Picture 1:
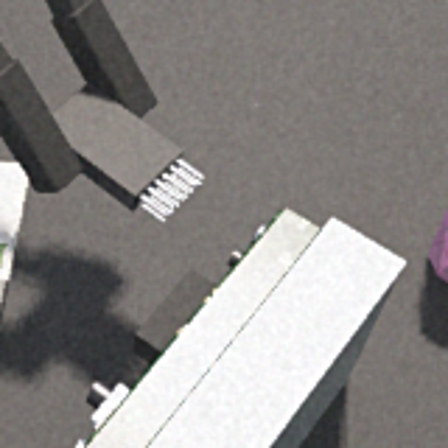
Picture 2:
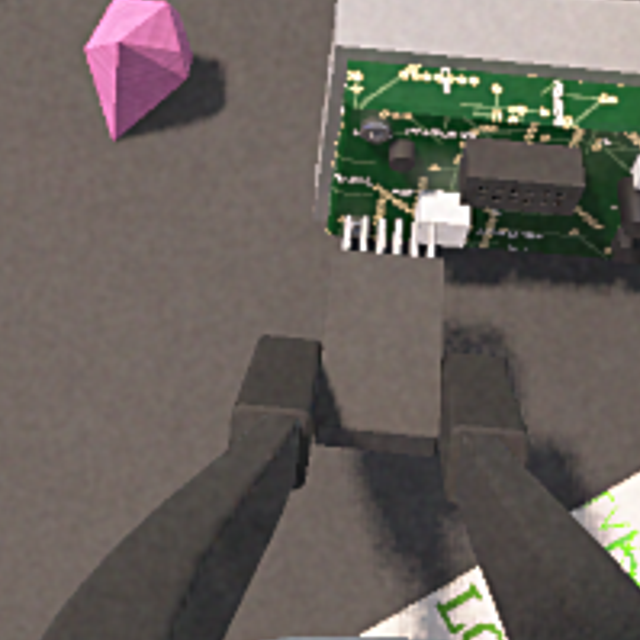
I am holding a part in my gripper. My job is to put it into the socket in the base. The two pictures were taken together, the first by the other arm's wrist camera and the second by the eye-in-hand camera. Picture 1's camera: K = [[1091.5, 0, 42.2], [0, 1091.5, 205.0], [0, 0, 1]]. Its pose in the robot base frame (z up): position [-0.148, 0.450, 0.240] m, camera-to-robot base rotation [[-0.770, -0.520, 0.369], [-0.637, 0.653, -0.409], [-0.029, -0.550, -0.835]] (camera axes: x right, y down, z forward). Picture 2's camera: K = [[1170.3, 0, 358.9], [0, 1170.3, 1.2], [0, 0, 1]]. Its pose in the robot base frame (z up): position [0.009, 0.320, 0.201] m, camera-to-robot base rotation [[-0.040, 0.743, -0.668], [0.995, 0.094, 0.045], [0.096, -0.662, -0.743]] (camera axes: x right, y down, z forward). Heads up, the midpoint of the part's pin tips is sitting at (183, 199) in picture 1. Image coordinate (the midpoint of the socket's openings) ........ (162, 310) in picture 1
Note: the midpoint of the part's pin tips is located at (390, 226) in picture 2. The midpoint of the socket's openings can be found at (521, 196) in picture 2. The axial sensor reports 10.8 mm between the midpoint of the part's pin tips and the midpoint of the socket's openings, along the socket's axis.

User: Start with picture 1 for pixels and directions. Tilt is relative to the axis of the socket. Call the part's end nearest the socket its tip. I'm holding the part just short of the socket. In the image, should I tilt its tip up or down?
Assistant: Up

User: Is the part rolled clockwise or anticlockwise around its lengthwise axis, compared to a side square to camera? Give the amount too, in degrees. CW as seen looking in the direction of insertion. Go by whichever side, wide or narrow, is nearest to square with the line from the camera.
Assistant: 33° anticlockwise

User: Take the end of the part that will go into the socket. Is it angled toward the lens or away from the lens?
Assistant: Away from the lens

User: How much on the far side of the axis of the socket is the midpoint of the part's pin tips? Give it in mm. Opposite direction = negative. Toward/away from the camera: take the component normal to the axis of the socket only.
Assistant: 5.6

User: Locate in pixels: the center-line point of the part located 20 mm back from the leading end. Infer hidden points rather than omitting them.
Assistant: (111, 146)

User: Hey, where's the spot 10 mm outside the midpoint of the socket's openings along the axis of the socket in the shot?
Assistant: (123, 283)

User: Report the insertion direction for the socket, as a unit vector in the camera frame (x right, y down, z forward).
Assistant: [0.77, 0.52, -0.37]

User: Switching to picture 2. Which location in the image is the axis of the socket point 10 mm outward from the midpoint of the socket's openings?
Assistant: (524, 251)

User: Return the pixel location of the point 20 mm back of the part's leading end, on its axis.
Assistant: (381, 345)

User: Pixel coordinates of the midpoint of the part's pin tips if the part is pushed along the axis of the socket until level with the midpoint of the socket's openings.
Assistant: (391, 167)

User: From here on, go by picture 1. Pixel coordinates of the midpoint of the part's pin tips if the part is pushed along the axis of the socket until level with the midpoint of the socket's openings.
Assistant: (225, 226)

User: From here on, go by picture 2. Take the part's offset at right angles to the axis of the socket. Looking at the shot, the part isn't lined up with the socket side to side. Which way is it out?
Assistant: Left
